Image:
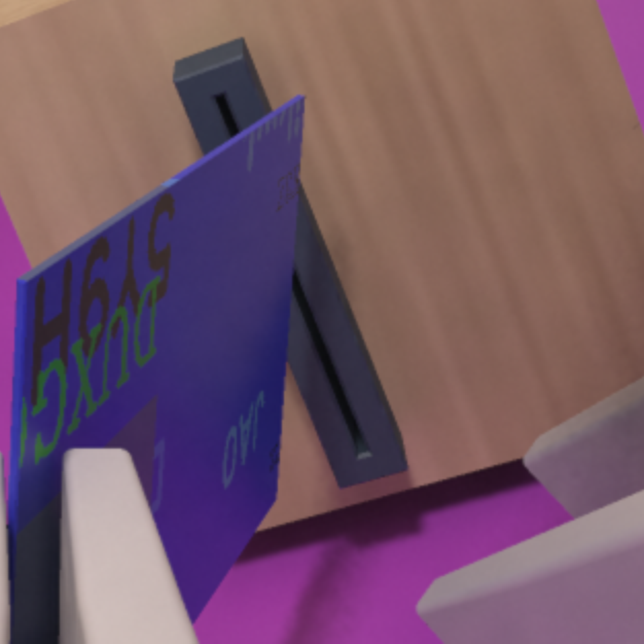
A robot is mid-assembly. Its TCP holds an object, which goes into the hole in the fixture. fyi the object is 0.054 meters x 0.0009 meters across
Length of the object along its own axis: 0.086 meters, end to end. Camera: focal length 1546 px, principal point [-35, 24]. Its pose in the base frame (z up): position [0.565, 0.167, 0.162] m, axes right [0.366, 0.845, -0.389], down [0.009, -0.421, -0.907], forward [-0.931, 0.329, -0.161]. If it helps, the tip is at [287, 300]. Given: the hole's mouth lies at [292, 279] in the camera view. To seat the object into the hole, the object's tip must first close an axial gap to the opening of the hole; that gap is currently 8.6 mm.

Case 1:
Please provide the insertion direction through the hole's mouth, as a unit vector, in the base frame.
[-0.83, 0.56, 0.00]

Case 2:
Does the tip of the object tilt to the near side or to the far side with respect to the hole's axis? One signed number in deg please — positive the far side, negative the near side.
8

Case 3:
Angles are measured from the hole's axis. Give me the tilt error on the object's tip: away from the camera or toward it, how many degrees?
Away from the camera, 8°
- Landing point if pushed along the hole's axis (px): [285, 274]
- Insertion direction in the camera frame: [0.17, -0.24, 0.96]
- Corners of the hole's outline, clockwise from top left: [217, 105], [226, 102], [365, 447], [356, 449]
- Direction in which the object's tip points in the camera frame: [0.44, -0.12, 0.89]

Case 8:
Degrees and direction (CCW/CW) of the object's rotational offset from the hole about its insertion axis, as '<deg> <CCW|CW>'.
24 CW

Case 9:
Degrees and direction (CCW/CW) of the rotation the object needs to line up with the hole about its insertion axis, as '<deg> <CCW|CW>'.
24 CCW

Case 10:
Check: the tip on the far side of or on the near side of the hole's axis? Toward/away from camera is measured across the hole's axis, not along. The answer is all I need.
Near side

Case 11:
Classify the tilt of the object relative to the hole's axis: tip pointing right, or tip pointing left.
Right

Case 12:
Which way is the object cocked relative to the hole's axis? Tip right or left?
Right
